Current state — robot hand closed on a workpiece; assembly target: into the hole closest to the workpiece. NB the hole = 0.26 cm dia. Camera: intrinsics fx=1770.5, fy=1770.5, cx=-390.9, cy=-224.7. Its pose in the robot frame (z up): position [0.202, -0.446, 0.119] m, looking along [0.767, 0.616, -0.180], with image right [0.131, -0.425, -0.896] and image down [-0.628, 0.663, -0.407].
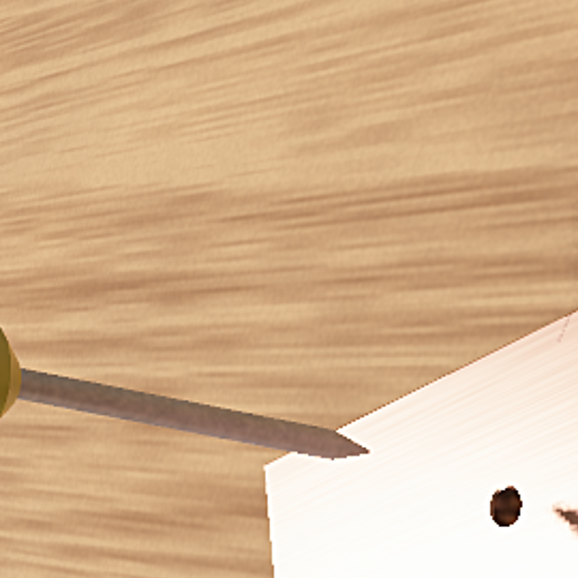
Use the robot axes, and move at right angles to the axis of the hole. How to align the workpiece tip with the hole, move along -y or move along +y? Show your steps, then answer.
Move down in the image ≈ -0.2 mm, along [-0.76, 0.65, 0.00]
Move farther from the camera ≈ -4.0 mm, along [0.65, 0.76, 0.00]
y: -0.2 × 0.65 + -4.0 × 0.76 = -3.2 mm
Answer: -y

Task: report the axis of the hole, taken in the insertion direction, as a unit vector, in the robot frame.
[0.00, 0.00, -1.00]

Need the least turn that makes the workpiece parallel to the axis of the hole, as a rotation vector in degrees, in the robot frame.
[5, 8, 0]

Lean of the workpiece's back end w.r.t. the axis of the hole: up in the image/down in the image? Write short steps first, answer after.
Leading end at (368, 451)
20 mm back along its center line: (122, 403)
If it were straight, that would be at (131, 353)
The difference has a component of 49.5 px down in the image
At about 14.9 px/mm, that's 49.5 / 14.9 = 3.3 mm
Its back end leans asin(3.3 / 20) = 9° that way, so its leading end points up in the image
Answer: down

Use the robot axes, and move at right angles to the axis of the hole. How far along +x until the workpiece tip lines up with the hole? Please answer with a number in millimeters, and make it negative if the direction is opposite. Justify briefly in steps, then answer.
Move down in the image ≈ -0.2 mm, along [-0.76, 0.65, 0.00]
Move farther from the camera ≈ -4.0 mm, along [0.65, 0.76, 0.00]
x: -0.2 × -0.76 + -4.0 × 0.65 = -2.4 mm
Answer: -2.4

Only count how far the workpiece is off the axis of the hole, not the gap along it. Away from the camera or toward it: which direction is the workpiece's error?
Away from the camera.

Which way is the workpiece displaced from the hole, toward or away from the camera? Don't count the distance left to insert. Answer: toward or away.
away

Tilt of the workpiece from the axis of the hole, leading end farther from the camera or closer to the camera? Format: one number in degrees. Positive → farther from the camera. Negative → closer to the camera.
1
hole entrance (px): (505, 506)
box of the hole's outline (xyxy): [491, 486, 520, 525]
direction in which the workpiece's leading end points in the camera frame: [0.94, 0.25, 0.23]
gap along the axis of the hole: 8.5 mm
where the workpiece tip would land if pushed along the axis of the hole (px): (464, 491)
